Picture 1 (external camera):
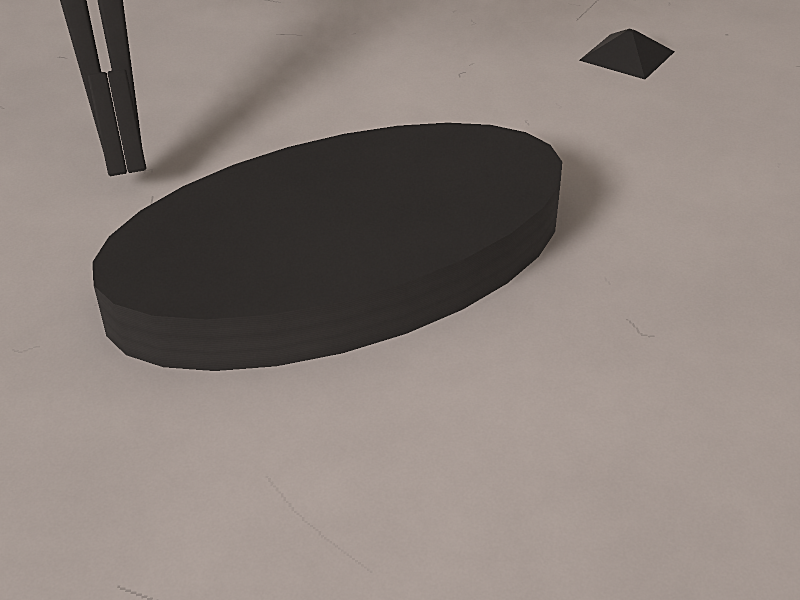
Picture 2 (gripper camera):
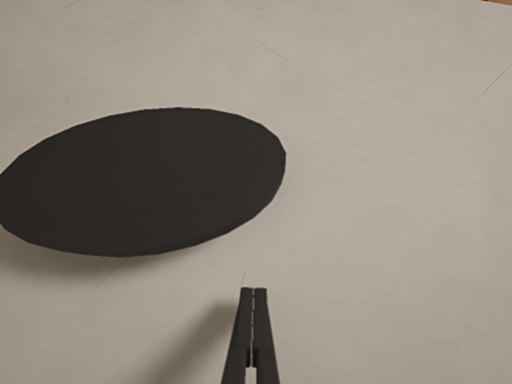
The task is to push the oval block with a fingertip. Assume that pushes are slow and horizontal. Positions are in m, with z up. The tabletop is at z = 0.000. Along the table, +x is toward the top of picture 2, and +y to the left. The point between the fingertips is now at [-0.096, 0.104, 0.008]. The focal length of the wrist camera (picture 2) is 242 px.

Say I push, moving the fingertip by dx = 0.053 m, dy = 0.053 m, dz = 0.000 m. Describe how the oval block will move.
It slides along with almost no turn.

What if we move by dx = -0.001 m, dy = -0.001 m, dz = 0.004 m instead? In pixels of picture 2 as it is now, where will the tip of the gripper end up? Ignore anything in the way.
[254, 297]

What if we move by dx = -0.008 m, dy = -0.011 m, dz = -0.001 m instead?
[275, 312]

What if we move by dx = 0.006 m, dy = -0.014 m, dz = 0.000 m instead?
[282, 281]

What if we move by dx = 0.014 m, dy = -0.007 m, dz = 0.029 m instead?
[270, 260]
